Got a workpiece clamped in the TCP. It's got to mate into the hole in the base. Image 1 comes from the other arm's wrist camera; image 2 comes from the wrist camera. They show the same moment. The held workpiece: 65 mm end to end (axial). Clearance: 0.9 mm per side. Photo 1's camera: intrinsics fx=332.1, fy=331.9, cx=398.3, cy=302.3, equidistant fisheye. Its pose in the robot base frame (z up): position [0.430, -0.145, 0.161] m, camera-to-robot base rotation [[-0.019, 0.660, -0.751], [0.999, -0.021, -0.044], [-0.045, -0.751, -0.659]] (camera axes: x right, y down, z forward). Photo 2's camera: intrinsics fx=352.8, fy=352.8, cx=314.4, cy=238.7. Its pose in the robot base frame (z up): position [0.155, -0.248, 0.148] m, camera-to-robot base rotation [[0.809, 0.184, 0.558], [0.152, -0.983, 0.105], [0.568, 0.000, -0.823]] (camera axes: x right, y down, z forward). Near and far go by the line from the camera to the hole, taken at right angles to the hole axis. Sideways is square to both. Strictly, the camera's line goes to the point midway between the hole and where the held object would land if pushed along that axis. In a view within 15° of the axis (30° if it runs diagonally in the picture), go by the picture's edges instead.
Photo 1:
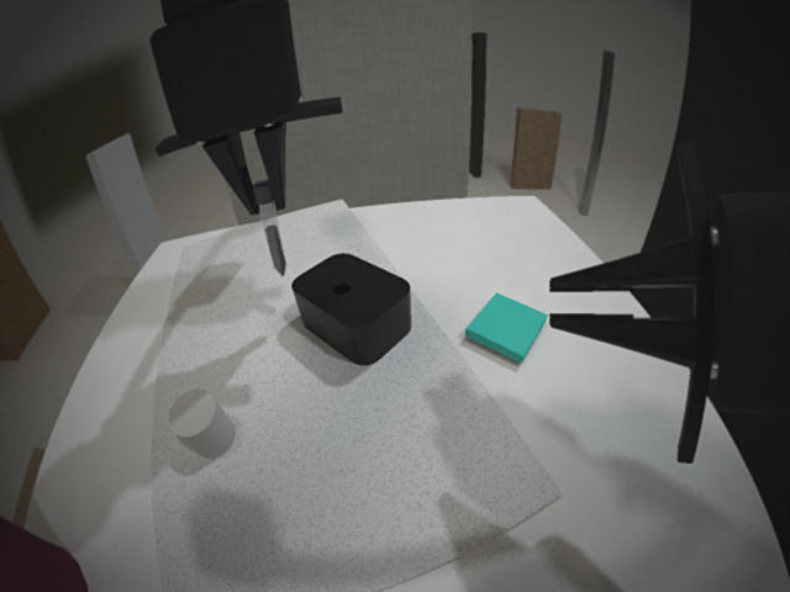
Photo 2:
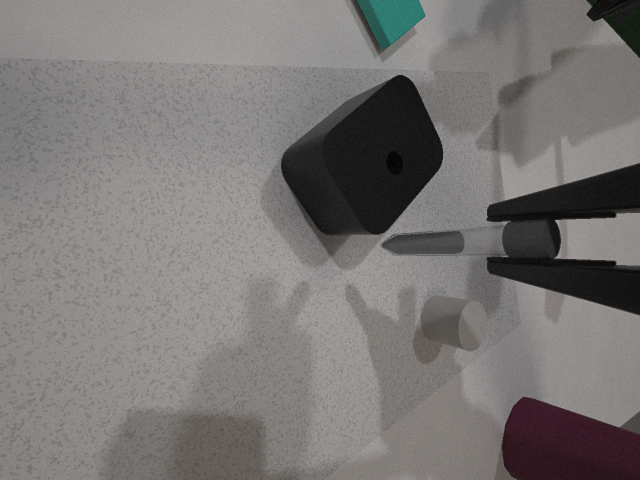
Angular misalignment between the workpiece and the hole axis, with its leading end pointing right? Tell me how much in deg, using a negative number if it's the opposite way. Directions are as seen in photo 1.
-2.5
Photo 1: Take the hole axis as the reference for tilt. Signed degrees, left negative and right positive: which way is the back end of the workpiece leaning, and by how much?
+2.5°
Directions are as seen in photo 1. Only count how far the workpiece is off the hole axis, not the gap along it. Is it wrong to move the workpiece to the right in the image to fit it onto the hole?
No
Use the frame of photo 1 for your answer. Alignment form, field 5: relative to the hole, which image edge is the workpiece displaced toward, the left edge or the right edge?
Left edge
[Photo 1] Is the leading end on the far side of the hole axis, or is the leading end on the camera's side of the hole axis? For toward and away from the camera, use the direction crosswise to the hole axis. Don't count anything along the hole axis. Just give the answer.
far side
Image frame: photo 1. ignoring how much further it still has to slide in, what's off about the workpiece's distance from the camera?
it's too far
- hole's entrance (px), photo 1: [341, 288]
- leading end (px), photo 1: [282, 276]
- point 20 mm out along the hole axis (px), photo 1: [336, 262]
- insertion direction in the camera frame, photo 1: [0.05, 0.75, 0.66]
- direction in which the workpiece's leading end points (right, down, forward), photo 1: [0.00, 0.75, 0.66]
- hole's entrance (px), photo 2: [395, 163]
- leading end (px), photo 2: [381, 245]
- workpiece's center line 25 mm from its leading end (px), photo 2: [431, 243]
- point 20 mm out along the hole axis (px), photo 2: [431, 154]
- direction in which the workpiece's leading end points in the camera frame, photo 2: [-0.57, 0.05, 0.82]
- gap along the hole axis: 6.1 mm
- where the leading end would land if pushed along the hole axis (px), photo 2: [371, 245]
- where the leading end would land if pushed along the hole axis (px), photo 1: [285, 283]
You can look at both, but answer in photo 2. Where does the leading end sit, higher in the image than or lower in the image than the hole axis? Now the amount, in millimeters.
35.8 mm lower
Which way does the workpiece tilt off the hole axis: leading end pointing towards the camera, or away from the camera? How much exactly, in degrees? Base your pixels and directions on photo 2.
0.6° towards
